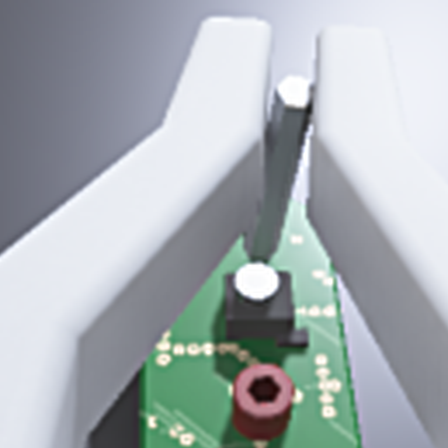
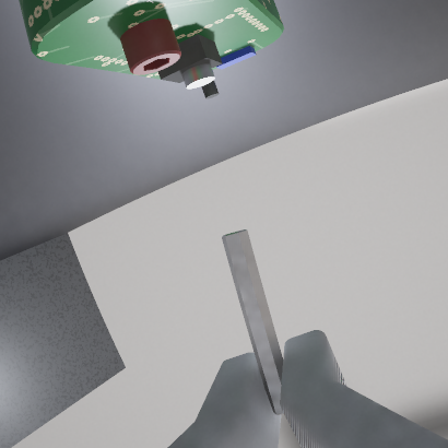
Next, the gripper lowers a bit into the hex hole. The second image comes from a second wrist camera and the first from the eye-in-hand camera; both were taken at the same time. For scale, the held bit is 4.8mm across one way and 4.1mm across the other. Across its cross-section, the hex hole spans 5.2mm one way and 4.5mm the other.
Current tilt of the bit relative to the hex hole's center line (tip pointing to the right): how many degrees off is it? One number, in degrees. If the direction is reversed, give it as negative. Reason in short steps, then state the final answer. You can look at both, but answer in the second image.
Tip at (234, 232)
20 mm back along its center line: (264, 342)
If it were straight, that would be at (273, 335)
The difference has a component of 10.6 px to the left
At about 5.58 px/mm, that's 10.6 / 5.58 = 1.9 mm
Its rear end leans asin(1.9 / 20) = 5° that way, so its tip points to the right
=> 5
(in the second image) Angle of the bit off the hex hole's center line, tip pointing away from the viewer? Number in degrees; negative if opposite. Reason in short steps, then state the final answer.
If it were straight, the bit would be seen about 95° from end-on
It's seen about 89° from end-on
Its rear end leans 95 - 89 = 6° toward the viewer, so its tip points away from the viewer
=> 6
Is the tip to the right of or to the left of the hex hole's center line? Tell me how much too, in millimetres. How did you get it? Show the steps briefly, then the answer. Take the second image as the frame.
Tip at (234, 232), hex hole at (156, 64)
Gap along the axis ≈ 32.7 mm
Pushed straight in, it lands at (171, 58)
Its miss has a component of 16.4 px to the right
Scale that way ≈ 5.77 px/mm
Offset = 16.4 / 5.77 = 2.8 mm
=> right, 2.8 mm
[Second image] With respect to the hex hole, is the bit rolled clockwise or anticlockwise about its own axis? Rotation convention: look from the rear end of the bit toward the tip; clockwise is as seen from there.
clockwise
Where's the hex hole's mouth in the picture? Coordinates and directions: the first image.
(264, 389)
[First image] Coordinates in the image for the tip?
(259, 249)
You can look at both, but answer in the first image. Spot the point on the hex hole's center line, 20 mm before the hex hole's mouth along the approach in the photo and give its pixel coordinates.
(274, 310)
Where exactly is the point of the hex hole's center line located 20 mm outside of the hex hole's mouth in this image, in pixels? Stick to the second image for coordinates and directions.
(193, 169)
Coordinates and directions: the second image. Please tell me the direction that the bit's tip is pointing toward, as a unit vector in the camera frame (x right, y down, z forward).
[-0.26, -0.96, -0.09]
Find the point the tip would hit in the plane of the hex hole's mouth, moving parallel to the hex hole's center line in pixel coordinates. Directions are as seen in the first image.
(245, 386)
